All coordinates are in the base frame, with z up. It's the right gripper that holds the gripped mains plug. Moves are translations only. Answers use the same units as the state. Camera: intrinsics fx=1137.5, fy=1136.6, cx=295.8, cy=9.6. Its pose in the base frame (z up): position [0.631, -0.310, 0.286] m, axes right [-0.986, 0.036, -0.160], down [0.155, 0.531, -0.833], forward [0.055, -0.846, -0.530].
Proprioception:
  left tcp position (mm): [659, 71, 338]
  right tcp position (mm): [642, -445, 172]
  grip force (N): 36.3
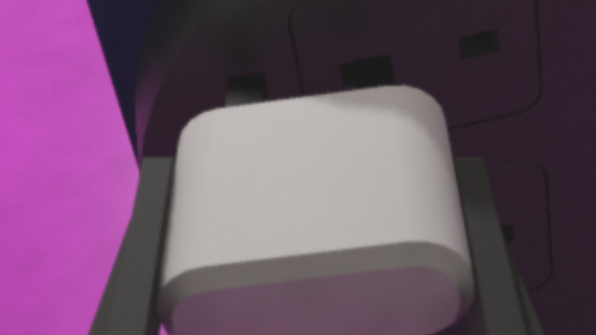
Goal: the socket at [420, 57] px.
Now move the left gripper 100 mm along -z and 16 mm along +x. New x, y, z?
[675, 71, 238]
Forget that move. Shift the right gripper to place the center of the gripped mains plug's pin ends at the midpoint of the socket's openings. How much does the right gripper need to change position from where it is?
[-19, -7, -6]
